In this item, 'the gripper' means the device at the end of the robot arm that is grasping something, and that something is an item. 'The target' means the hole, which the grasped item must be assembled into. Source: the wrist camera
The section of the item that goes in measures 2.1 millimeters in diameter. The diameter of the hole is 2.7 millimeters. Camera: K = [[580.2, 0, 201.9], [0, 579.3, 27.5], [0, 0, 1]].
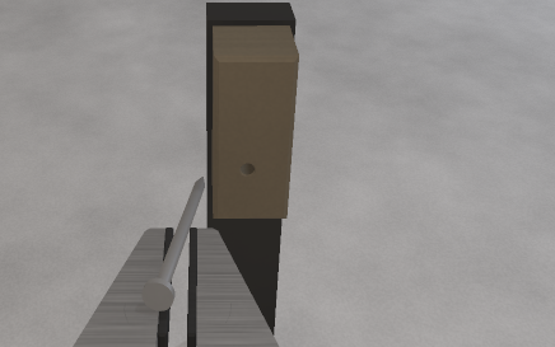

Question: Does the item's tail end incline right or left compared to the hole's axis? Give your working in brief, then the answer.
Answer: Tip at (202, 177)
30 mm back along its center line: (165, 277)
If it were straight, that would be at (202, 310)
The difference has a component of 35.2 px left
At about 6.82 px/mm, that's 35.2 / 6.82 = 5.2 mm
Its tail end leans asin(5.2 / 30) = 10° that way, so its tip points right
Final answer: Left
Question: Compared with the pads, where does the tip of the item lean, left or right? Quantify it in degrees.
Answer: 11° right
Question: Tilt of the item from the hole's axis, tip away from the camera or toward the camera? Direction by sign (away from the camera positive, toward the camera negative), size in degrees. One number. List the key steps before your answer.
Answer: Tip at (202, 177)
30 mm back along its center line: (165, 277)
If it were straight, that would be at (202, 310)
The difference has a component of 28.8 px toward the camera
At about 4.89 px/mm, that's 28.8 / 4.89 = 5.9 mm
Its tail end leans asin(5.9 / 30) = 11° that way, so its tip points away from the camera
Final answer: 11
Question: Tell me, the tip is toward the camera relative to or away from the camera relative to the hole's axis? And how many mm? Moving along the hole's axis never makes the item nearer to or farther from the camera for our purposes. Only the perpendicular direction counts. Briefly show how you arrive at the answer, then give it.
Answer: Tip at (202, 177), hole at (247, 170)
Gap along the axis ≈ 0.2 mm
Pushed straight in, it lands at (202, 176)
Its miss has a component of 4.3 px away from the camera
Scale that way ≈ 4.12 px/mm
Offset = 4.3 / 4.12 = 1.0 mm
Final answer: 1.0 mm away
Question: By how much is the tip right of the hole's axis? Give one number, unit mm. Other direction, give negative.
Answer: -8.8
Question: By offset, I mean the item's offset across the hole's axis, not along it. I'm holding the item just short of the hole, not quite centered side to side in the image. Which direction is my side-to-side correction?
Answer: Rightward.
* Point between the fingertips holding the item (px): (181, 236)
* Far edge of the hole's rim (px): (247, 175)
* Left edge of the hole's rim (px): (240, 170)
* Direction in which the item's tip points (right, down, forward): [0.18, -0.24, 0.95]
